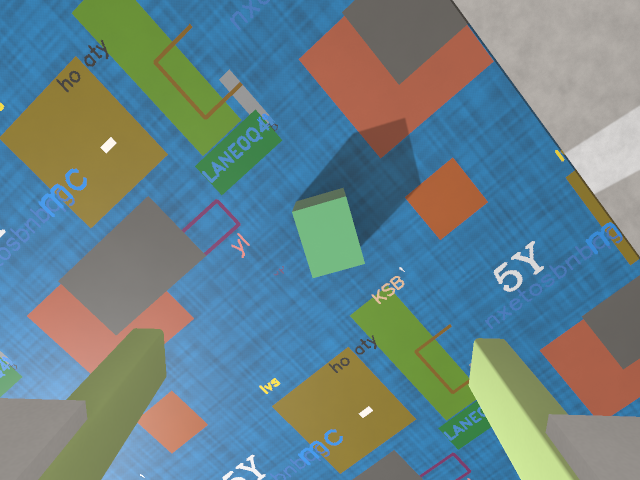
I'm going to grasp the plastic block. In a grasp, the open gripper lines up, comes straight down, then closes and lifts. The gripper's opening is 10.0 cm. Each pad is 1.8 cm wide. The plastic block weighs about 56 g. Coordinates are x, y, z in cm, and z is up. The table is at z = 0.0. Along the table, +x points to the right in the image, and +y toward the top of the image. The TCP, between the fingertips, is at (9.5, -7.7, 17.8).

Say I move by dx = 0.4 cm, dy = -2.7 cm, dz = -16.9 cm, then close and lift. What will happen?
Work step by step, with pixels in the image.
Open fingertips: (257, 270) and (397, 274)
Their height above the table: 0.8 cm
Way in: clear.
The fingers overlap it by 3.2 cm from their tips.
They meet a corner or a slope.
That's too steep for friction to hold.
Answer: It slips out as the fingers close.
